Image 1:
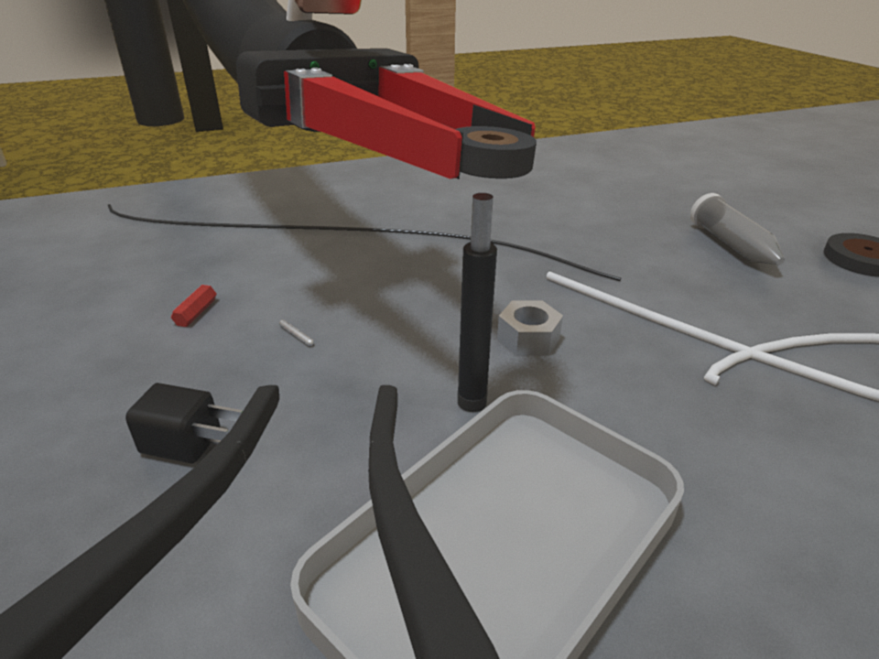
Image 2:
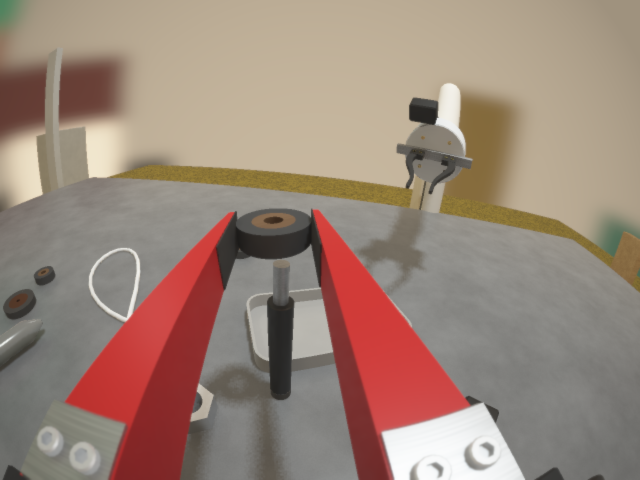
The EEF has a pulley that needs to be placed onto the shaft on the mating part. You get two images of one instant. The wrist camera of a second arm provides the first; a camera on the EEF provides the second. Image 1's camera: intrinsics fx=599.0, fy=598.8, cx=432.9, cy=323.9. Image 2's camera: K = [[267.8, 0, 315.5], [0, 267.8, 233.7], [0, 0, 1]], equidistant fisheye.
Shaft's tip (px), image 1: [482, 196]
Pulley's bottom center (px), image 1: [489, 165]
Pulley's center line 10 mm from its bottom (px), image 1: [492, 140]
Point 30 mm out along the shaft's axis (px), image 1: [486, 121]
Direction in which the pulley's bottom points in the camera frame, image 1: [-0.06, 0.85, 0.52]
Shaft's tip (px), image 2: [281, 263]
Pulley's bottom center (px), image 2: [274, 242]
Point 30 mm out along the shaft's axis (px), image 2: [283, 205]
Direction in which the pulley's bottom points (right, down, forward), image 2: [-0.01, 0.92, 0.40]
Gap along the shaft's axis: 12.0 mm
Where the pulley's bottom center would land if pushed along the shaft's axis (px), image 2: [274, 264]
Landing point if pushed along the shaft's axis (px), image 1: [487, 193]
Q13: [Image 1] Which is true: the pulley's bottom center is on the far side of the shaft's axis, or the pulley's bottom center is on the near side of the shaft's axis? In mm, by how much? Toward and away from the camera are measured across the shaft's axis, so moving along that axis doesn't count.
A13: Far side, 3.0 mm
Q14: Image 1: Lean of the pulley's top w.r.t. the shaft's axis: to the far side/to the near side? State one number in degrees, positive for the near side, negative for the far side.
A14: -2.9
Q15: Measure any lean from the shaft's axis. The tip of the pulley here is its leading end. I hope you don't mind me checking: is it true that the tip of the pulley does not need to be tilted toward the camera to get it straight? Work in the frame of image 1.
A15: Yes
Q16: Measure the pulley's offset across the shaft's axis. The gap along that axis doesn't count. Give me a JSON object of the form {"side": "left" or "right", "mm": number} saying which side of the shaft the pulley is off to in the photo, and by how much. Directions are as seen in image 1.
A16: {"side": "right", "mm": 2.0}
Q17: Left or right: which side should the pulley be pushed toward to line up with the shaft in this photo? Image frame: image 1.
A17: left
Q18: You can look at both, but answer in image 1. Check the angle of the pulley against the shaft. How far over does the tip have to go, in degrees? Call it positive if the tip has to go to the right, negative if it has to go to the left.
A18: +3.1°
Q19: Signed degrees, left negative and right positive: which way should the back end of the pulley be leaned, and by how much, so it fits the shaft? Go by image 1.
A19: -3.1°
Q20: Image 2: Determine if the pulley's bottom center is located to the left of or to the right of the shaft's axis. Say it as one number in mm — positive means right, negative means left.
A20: -3.5
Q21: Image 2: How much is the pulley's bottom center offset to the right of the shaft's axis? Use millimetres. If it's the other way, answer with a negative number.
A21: -3.5
